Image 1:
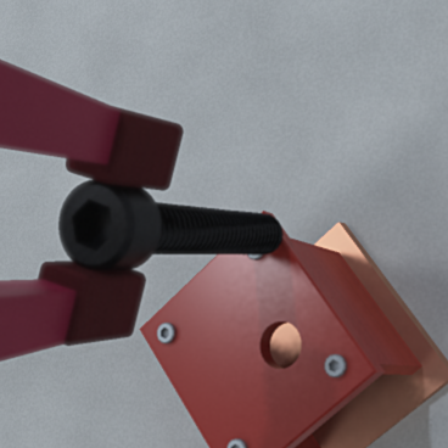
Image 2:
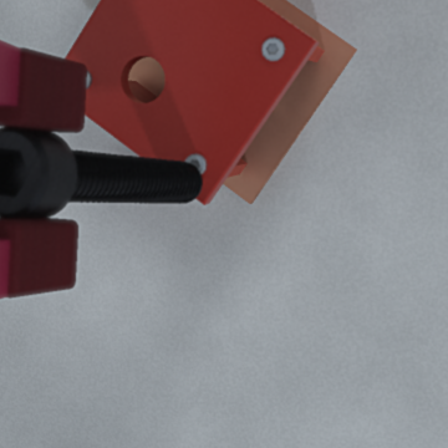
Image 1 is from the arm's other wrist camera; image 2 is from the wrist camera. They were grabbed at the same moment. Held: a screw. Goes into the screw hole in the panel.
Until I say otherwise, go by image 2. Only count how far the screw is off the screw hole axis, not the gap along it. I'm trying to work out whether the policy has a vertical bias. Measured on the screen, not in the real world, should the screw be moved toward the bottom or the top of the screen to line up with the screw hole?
Top
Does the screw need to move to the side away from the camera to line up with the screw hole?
Yes
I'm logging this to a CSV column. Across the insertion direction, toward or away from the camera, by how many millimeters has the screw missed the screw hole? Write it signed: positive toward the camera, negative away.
7.5
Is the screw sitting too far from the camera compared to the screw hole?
No
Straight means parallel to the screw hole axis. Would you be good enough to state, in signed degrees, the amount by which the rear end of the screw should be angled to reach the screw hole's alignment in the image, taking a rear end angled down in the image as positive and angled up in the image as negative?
+6°
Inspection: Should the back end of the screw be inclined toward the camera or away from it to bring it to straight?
The back end should be inclined 7° toward the camera.
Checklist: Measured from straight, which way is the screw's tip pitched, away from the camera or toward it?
The tip is pitched 7° toward the camera.
